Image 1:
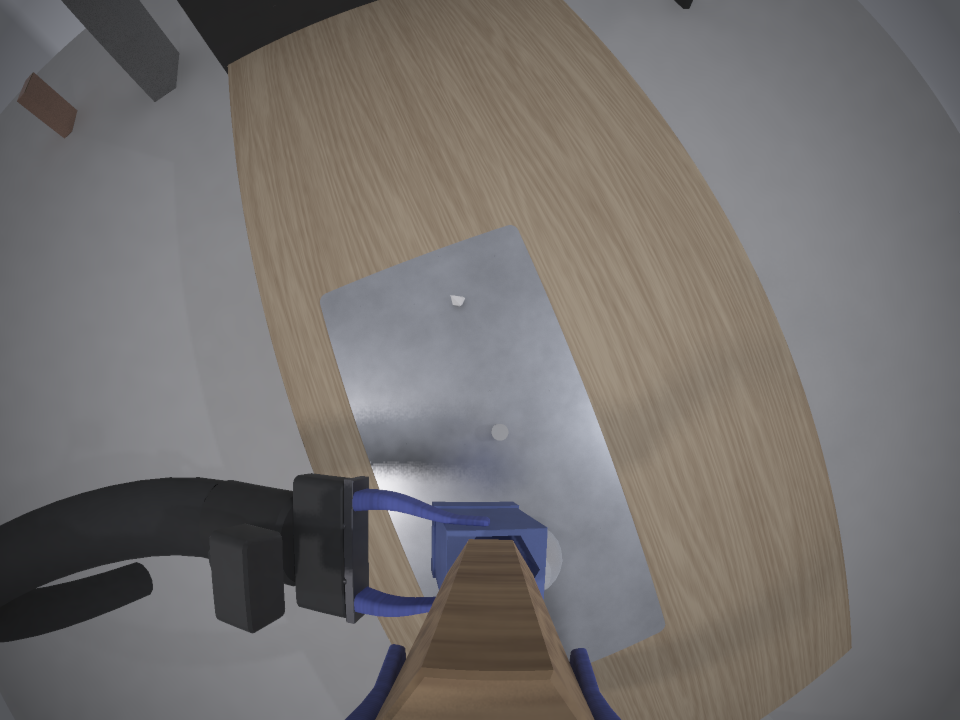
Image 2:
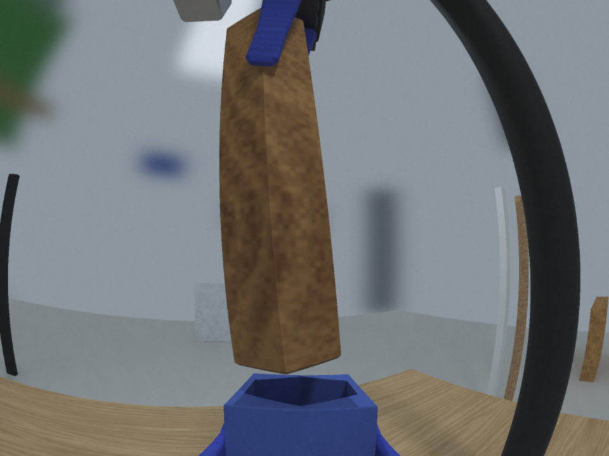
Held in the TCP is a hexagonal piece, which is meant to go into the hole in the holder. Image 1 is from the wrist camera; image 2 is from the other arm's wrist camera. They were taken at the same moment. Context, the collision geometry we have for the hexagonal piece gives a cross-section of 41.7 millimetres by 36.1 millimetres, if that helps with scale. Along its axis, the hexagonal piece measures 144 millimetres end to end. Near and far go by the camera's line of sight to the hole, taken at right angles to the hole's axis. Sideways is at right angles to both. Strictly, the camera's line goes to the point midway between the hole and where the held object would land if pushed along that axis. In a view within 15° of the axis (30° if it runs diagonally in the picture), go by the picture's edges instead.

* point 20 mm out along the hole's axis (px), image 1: x=506, y=585
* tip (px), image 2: x=288, y=353
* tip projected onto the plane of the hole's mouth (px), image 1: x=483, y=564

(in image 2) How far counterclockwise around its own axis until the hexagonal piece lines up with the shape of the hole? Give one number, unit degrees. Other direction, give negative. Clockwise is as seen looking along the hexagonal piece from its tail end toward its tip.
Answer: 0
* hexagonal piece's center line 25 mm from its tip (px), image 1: x=489, y=587
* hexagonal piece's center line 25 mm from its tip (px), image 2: x=281, y=288
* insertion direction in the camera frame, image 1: [-0.18, 0.16, 0.97]

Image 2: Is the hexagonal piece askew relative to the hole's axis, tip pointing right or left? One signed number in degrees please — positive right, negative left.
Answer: +6

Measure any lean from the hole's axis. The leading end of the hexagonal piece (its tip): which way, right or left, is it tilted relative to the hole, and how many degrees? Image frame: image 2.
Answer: Right, 6°
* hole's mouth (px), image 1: x=497, y=572
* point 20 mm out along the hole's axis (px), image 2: x=301, y=340
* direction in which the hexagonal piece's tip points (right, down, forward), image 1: [0.03, 0.27, 0.96]

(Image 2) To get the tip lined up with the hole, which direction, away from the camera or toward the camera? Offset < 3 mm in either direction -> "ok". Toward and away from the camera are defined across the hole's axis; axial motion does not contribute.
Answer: away

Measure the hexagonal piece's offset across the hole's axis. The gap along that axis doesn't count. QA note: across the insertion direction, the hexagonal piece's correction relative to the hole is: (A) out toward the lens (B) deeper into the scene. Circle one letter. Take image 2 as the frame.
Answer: B
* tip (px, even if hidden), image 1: x=490, y=574
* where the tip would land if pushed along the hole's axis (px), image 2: x=288, y=392

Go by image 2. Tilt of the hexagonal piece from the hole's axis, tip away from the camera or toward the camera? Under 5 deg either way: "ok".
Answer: away

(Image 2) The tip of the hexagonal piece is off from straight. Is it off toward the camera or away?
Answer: away

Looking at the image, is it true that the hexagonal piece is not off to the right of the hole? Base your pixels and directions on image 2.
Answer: Yes
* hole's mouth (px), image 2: x=300, y=388

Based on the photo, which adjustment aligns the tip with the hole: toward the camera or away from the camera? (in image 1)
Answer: away

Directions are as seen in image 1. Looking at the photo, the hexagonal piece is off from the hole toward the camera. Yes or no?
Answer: Yes
